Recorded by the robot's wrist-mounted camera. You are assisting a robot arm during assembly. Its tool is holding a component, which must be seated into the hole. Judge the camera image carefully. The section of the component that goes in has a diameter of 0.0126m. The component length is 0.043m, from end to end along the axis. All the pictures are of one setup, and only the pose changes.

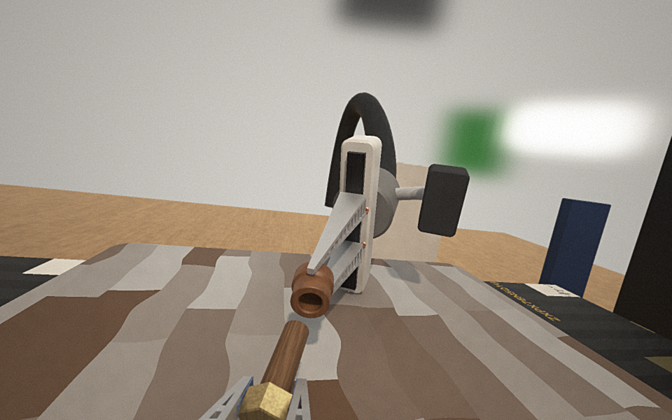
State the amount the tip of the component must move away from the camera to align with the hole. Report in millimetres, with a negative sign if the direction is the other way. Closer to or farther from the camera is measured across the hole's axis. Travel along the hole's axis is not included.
-1.6
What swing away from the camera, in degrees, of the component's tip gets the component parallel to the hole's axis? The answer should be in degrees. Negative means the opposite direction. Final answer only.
2.4

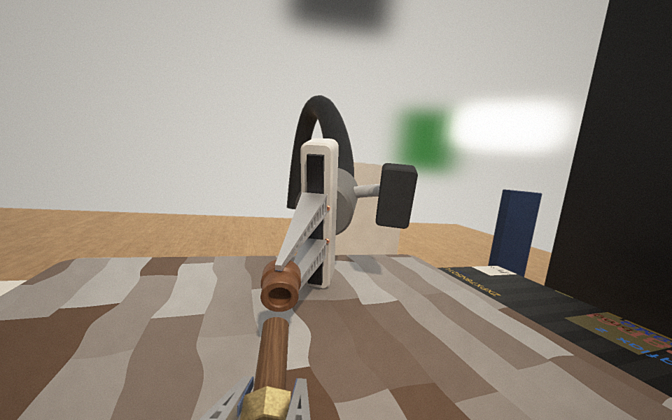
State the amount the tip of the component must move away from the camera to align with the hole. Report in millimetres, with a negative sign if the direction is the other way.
5.9
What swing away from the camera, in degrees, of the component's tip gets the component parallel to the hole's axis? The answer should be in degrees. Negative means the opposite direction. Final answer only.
7.3

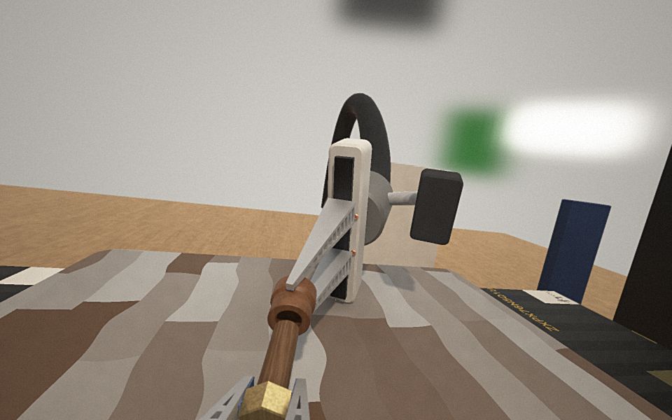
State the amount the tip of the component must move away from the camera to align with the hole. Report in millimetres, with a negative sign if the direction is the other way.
0.0
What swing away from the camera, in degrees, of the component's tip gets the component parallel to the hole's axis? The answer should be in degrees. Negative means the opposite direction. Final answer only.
0.0
